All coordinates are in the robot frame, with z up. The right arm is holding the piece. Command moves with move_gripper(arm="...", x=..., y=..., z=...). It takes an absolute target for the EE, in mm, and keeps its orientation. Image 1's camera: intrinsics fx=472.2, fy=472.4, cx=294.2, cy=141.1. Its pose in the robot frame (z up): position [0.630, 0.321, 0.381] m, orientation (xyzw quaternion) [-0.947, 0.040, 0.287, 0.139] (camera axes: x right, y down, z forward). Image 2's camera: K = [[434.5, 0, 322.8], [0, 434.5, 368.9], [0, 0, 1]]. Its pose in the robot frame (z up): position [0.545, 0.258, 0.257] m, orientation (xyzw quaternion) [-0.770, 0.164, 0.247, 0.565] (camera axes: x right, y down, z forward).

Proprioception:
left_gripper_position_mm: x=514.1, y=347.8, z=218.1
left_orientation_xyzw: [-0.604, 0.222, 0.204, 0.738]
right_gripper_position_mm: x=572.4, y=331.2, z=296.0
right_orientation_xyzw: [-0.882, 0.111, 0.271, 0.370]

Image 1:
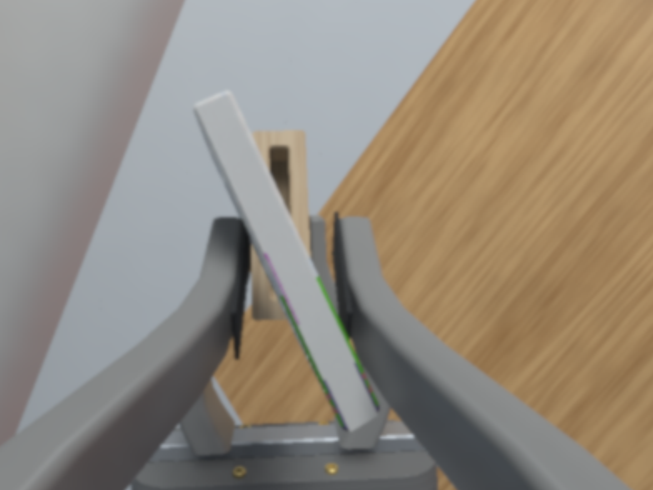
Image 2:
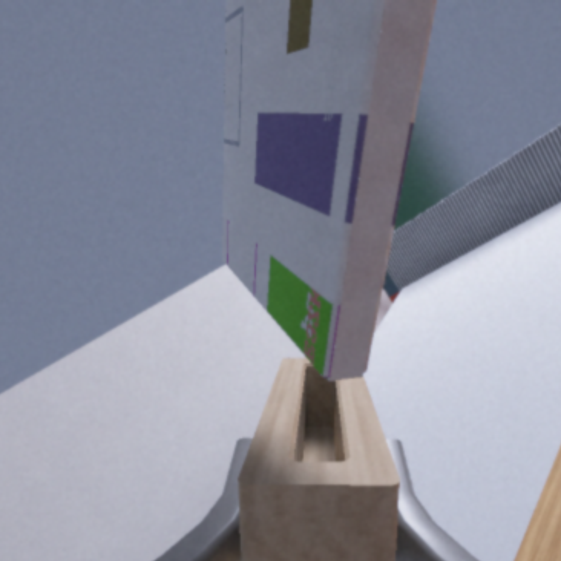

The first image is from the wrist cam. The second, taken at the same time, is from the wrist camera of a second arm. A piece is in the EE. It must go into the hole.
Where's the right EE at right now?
x=572.4, y=331.2, z=296.0
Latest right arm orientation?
[-0.882, 0.111, 0.271, 0.370]
